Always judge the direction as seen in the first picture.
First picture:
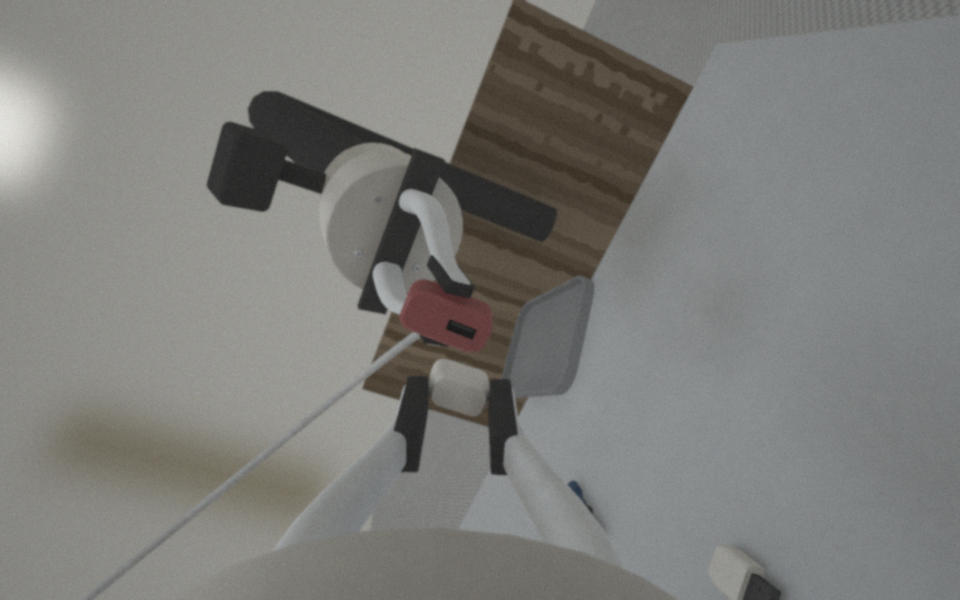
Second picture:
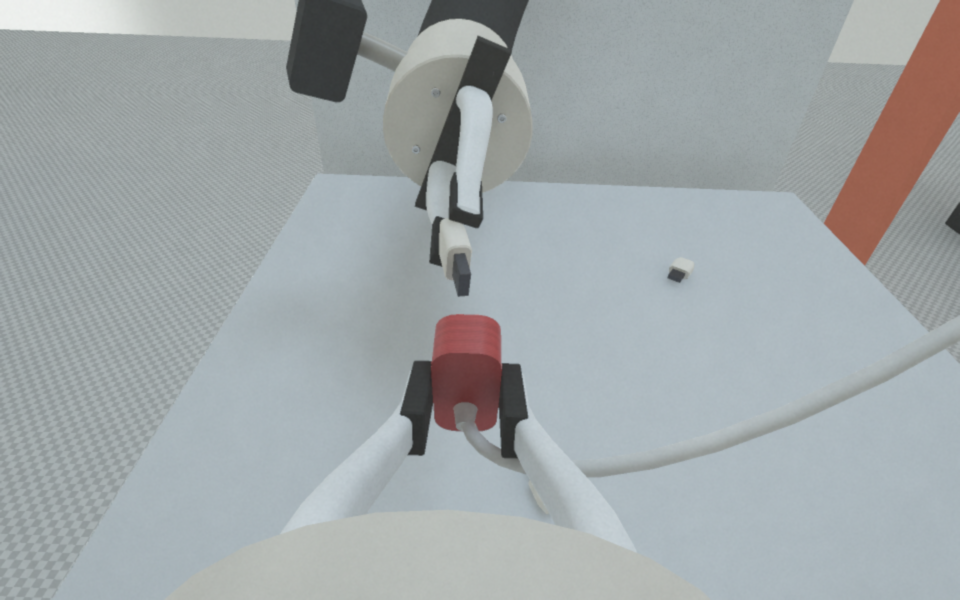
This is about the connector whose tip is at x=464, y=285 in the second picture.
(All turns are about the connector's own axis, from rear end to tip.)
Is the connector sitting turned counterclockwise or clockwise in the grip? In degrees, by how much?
Clockwise, 17 degrees
